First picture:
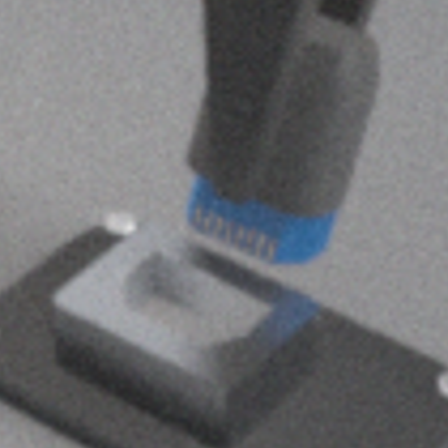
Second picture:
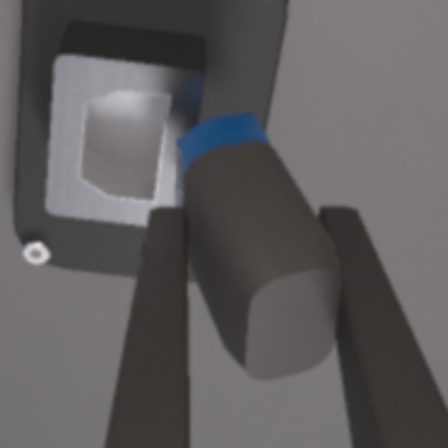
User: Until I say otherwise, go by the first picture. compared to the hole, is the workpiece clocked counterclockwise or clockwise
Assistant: counterclockwise

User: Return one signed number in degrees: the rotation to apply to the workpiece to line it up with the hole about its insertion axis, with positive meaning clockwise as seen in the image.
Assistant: 7

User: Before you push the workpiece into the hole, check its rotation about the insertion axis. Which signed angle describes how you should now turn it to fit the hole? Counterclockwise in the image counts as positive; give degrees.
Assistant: -7°

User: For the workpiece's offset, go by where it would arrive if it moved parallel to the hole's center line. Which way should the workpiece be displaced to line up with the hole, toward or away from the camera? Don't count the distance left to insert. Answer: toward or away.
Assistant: toward

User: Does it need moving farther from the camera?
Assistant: No.

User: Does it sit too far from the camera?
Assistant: Yes.

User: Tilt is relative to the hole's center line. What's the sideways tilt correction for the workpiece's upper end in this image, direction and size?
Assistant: Left, 12°

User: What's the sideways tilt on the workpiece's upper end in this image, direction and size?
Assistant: Right, 12°

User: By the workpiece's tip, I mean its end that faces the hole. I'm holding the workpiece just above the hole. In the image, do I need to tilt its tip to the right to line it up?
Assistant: Yes

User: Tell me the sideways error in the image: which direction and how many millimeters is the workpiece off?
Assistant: Right, 9.1 mm

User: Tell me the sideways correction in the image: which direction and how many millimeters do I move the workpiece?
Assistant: Left, 9.1 mm

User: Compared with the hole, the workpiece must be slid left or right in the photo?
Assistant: Left

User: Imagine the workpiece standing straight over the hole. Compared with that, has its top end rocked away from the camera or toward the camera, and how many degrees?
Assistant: Away from the camera, 16 degrees.

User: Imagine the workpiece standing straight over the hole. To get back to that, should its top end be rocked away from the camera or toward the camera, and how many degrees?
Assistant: Toward the camera, 16 degrees.

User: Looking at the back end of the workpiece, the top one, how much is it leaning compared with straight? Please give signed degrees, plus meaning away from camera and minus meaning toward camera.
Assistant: +16°
